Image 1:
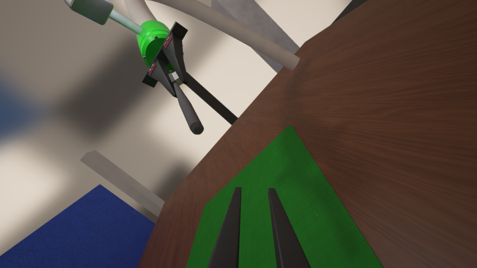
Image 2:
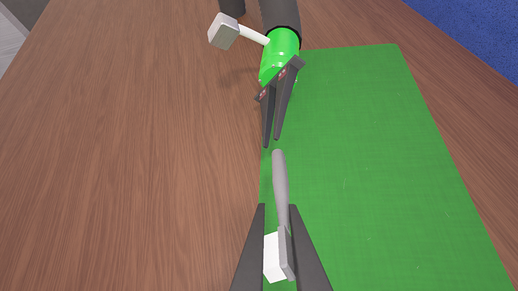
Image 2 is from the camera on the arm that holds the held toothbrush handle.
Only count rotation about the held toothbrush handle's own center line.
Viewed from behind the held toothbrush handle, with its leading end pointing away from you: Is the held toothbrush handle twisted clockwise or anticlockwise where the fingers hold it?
Anticlockwise
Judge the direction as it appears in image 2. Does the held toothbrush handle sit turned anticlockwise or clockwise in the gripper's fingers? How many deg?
26.4 degrees anticlockwise
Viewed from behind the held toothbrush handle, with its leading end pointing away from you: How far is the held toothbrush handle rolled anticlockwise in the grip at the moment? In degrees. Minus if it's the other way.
26.4
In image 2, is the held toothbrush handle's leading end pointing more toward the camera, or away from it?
Away
